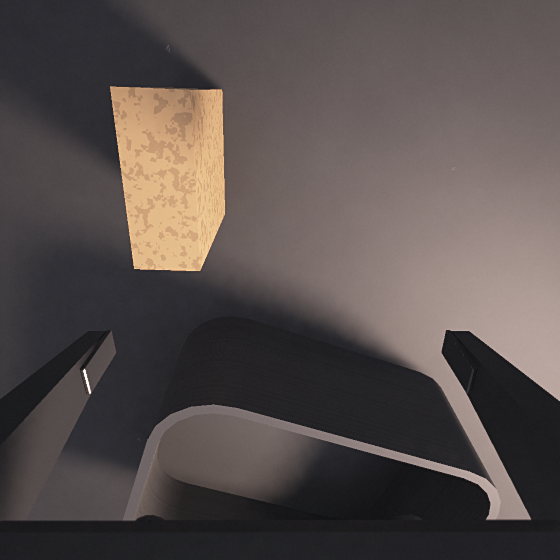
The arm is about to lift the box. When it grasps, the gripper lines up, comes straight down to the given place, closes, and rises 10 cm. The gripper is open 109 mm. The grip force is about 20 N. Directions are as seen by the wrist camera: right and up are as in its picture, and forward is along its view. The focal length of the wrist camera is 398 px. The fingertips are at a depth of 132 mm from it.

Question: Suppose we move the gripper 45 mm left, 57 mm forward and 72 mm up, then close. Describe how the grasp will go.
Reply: It's held firmly, and lifts cleanly.
